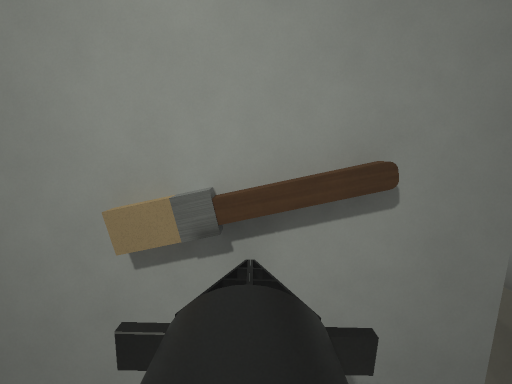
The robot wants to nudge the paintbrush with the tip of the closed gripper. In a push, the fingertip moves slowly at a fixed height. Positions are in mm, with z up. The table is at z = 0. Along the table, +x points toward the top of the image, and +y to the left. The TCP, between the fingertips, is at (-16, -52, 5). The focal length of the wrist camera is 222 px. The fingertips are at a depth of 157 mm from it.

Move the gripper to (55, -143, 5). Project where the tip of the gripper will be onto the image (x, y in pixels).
(388, 165)

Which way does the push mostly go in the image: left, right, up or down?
right

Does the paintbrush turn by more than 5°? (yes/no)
yes

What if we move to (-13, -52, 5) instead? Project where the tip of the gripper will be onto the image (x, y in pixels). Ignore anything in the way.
(250, 261)
